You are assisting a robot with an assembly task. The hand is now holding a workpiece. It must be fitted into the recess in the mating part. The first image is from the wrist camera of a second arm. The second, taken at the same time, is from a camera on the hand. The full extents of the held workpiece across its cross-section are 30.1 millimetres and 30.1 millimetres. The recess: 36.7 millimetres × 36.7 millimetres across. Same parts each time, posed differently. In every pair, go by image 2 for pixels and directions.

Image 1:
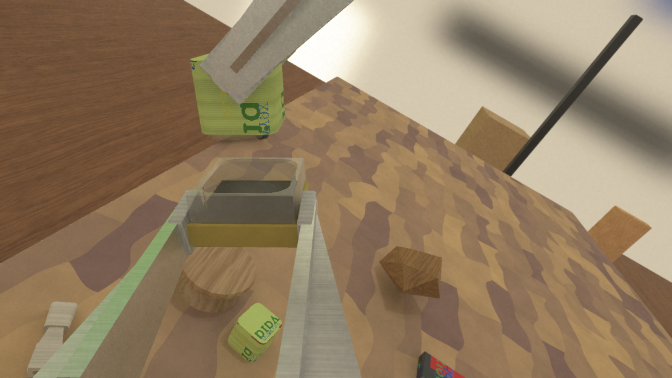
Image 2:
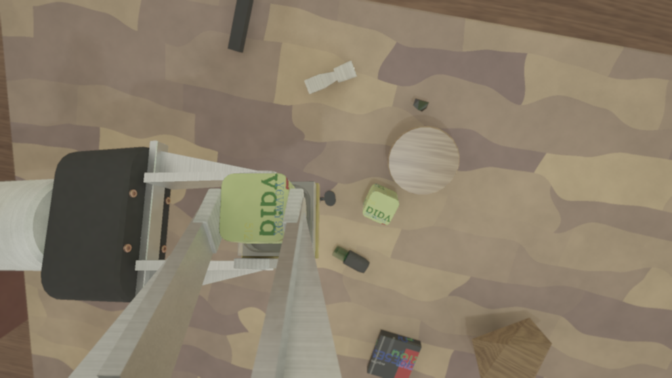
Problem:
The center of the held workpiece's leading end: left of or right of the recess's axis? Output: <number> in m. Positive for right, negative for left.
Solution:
0.000

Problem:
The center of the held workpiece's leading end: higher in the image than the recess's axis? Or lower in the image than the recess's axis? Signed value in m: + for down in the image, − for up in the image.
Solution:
0.000

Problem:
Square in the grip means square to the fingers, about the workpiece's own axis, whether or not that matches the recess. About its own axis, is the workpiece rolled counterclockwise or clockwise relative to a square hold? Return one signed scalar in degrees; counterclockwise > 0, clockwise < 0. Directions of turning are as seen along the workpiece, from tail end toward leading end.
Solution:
0.0

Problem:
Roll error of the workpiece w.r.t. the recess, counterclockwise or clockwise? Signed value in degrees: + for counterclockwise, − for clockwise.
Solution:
0.0

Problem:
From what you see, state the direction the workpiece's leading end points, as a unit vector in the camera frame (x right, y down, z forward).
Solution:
[0.03, 0.18, 0.98]

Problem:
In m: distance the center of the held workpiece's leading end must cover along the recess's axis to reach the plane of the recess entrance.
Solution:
0.022 m

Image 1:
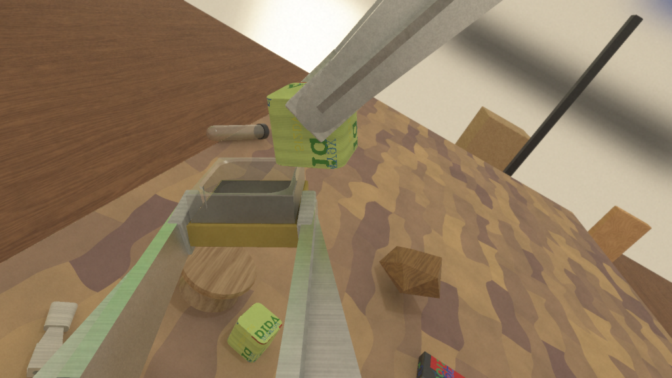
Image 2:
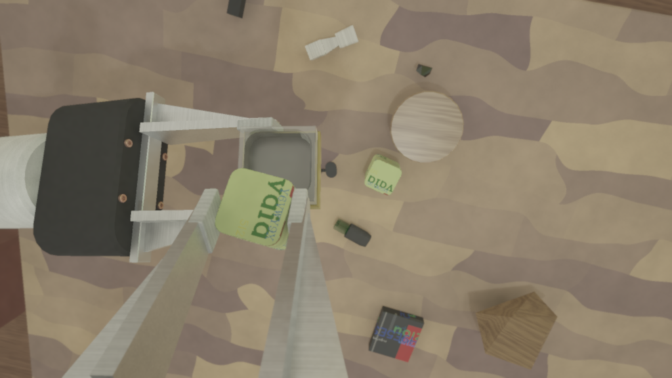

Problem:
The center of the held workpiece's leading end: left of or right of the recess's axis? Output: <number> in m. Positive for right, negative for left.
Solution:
-0.001

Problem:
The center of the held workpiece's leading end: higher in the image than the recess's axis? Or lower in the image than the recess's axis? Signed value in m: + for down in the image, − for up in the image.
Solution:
0.030

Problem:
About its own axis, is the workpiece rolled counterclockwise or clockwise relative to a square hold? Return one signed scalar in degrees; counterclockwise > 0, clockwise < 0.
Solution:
-15.5

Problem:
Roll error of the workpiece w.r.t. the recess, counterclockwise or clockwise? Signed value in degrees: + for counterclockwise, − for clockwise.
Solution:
-15.5

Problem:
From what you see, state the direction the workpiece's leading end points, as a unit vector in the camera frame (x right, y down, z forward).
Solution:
[0.07, 0.23, 0.97]

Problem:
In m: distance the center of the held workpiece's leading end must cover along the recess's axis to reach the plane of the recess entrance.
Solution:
0.010 m
